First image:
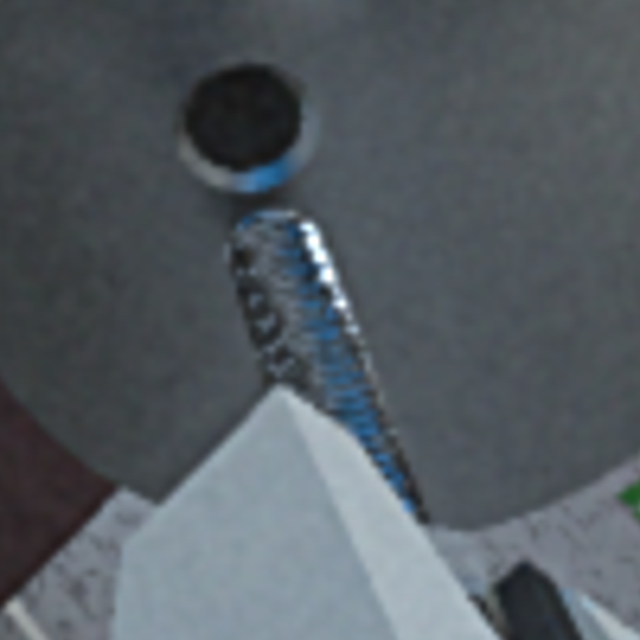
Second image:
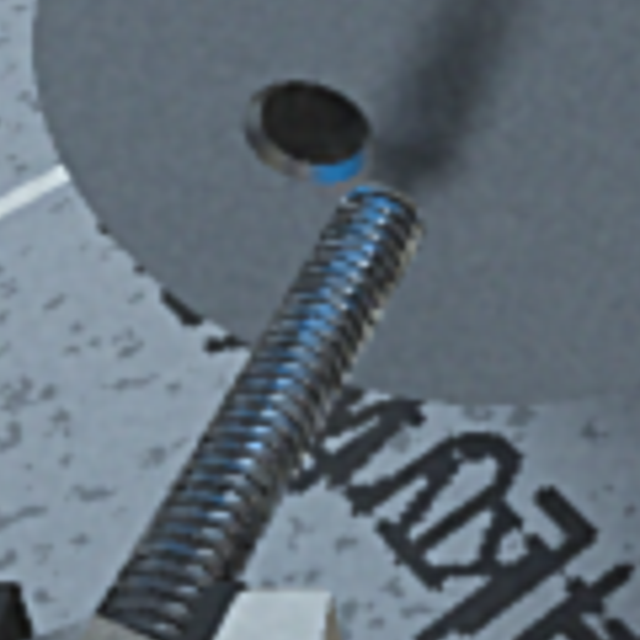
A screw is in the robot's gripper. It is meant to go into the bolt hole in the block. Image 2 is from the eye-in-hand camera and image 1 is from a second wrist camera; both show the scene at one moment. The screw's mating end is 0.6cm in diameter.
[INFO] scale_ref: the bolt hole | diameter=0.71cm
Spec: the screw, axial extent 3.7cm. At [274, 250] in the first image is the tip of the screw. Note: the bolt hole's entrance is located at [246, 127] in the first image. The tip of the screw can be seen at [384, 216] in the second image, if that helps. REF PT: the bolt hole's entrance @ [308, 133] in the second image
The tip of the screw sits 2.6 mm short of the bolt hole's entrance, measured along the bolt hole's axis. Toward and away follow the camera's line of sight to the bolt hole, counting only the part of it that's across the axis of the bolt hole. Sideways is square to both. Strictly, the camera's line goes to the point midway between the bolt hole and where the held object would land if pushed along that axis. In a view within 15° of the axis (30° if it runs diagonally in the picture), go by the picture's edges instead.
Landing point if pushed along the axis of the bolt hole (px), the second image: [399, 187]

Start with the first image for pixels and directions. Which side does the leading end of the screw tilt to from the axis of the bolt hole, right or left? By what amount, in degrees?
Right, 1 degree
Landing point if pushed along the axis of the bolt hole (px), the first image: [265, 226]
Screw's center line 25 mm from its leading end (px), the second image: [193, 553]

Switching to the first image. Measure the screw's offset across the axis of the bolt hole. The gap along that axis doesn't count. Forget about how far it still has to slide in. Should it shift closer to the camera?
Yes

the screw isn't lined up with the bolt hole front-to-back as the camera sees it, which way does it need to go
forward, toward the camera
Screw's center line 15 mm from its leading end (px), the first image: [323, 394]

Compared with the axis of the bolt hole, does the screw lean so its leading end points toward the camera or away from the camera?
Away

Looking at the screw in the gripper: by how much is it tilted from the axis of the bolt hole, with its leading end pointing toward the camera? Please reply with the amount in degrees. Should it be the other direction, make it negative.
-3
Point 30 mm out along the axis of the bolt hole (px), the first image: [371, 437]
